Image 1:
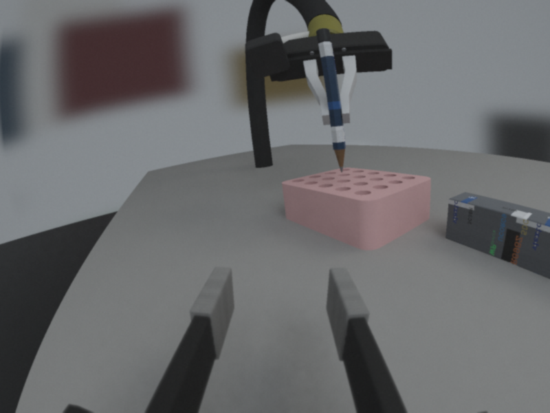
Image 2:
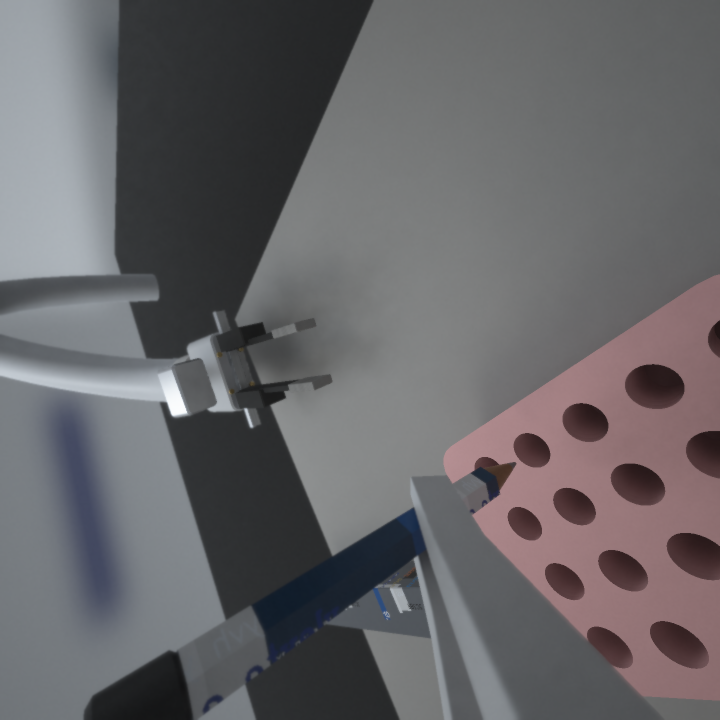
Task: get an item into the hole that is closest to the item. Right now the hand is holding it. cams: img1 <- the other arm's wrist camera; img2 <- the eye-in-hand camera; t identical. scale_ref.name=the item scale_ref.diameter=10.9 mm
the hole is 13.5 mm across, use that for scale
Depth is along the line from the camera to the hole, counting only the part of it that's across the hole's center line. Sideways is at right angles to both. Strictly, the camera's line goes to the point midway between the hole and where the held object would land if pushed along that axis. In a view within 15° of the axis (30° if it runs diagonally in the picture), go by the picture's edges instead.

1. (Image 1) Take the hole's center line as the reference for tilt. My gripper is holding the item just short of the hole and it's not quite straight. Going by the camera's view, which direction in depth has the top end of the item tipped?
Toward the camera

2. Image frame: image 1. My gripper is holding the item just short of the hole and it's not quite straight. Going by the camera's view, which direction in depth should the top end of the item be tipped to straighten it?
Away from the camera

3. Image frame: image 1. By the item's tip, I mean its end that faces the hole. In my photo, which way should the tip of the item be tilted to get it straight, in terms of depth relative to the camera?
Toward the camera
